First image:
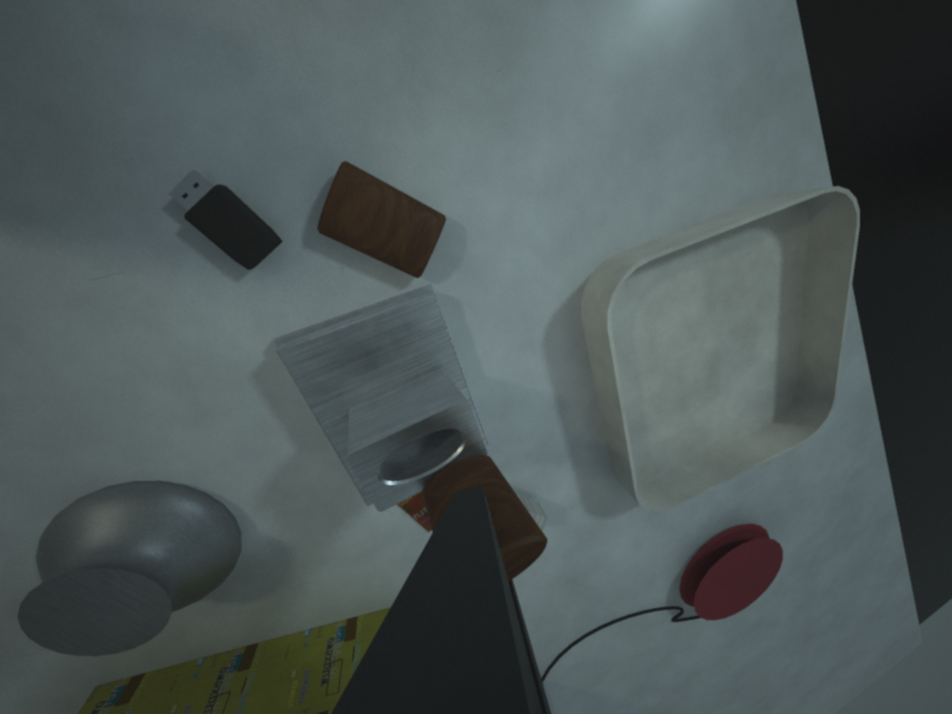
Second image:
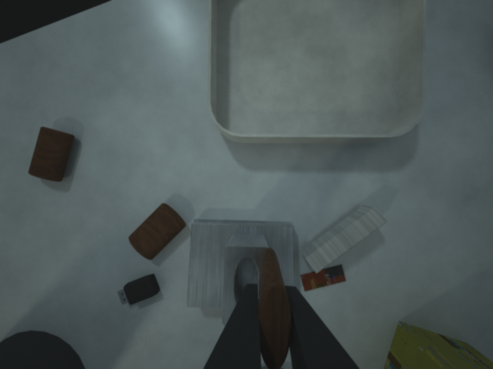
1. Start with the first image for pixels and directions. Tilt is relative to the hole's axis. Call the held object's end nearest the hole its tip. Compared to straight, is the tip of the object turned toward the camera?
No

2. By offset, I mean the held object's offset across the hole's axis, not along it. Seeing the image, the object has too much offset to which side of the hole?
The right

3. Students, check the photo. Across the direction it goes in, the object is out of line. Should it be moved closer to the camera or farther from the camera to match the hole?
Closer

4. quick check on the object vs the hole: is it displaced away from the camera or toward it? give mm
away from the camera, 15 mm
